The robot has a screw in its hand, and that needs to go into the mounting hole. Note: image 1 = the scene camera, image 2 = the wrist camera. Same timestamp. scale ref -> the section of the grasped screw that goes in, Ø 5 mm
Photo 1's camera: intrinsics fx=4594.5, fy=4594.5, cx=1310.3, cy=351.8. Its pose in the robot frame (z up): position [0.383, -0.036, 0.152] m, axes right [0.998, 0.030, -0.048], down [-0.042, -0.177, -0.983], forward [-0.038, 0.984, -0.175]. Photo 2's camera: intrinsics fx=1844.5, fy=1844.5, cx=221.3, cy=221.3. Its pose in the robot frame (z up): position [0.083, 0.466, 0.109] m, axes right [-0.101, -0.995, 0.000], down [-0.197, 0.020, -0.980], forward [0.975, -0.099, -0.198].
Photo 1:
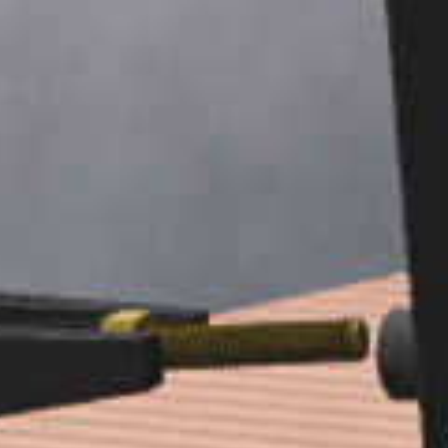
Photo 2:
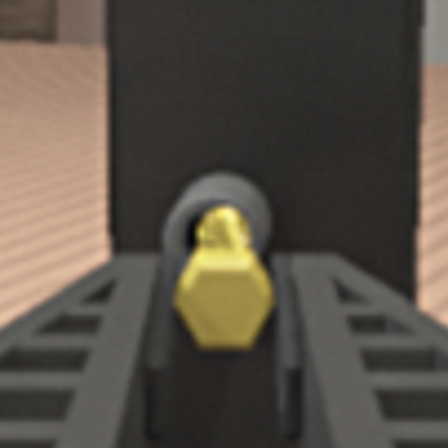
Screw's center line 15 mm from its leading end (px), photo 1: (229, 346)
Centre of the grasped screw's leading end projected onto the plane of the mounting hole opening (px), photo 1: (387, 339)
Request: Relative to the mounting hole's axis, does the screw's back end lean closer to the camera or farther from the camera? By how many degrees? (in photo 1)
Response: 5 deg closer
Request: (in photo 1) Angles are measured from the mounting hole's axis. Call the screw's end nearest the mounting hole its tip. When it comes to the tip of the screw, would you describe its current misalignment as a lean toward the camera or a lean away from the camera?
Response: Away
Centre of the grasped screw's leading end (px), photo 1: (363, 339)
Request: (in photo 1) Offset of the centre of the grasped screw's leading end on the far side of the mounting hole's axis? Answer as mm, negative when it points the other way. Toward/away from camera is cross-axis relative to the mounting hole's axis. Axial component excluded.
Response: -1.7
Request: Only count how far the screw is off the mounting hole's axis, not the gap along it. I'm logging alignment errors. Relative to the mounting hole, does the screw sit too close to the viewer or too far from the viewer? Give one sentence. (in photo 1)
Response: It sits too close to the viewer.
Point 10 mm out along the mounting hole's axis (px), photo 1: (308, 355)
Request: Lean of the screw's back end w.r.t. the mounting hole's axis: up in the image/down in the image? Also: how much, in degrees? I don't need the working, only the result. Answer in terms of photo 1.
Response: 2 deg down
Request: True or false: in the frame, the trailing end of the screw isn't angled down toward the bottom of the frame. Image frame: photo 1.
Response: False
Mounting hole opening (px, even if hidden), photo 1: (394, 354)
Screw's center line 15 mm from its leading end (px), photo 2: (224, 267)
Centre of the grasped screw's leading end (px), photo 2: (224, 231)
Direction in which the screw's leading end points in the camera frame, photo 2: [0.00, -0.22, 0.98]
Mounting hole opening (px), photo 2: (213, 243)
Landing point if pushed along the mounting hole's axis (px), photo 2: (227, 225)
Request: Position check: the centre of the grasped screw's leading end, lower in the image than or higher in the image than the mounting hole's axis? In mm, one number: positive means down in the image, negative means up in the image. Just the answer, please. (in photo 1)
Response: -1.6
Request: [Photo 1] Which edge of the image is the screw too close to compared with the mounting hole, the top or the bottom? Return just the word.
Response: top
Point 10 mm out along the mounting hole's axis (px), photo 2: (203, 265)
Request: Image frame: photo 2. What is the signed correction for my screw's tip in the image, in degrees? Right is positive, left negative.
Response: 5°
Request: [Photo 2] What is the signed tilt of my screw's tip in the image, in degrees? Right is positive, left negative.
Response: -5°
